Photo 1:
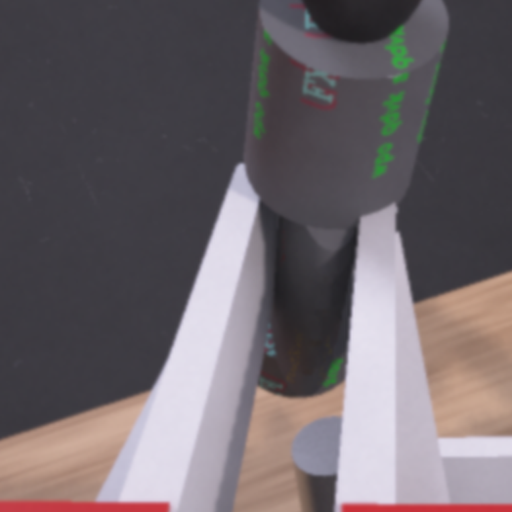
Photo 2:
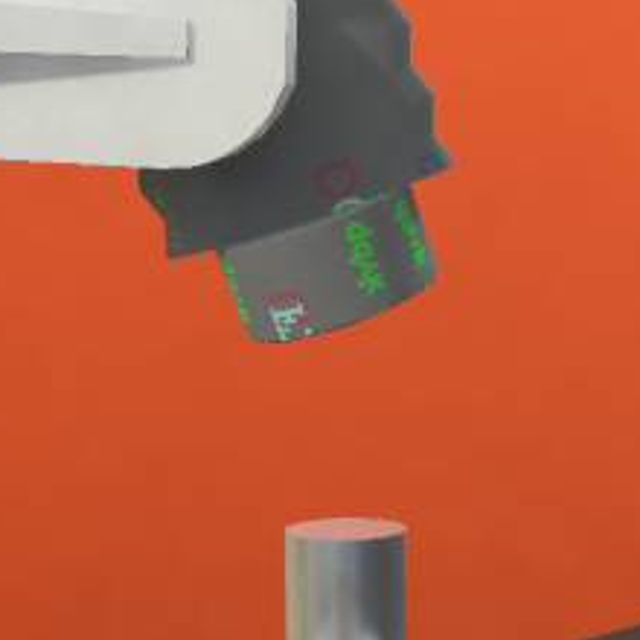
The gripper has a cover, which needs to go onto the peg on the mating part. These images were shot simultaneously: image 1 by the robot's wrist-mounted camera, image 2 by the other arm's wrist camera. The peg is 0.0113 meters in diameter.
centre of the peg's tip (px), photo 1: (328, 444)
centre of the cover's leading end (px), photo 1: (297, 337)
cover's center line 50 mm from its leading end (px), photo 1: (340, 92)
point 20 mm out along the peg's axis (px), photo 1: (313, 339)
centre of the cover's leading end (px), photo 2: (344, 303)
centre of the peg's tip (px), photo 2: (345, 528)
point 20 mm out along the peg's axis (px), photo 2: (343, 313)
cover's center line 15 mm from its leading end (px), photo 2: (288, 148)
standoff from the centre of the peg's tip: 20.8 mm
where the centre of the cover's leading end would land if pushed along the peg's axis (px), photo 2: (347, 524)
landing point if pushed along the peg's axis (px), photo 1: (314, 447)
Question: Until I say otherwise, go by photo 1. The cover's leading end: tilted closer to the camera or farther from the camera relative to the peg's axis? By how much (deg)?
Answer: farther, 19°
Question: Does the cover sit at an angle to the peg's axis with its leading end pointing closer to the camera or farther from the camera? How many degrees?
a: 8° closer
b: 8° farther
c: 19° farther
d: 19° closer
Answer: c
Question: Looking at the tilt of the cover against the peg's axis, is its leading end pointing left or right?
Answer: left
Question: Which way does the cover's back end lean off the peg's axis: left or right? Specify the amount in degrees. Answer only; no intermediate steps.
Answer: right, 10°
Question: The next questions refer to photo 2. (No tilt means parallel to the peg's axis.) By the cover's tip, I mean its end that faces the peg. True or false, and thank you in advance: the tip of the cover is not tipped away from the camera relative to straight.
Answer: False
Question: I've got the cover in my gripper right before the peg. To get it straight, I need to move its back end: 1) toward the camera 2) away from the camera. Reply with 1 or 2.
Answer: 2
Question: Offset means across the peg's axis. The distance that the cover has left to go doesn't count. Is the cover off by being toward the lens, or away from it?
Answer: Away from the lens, 2.2 mm.
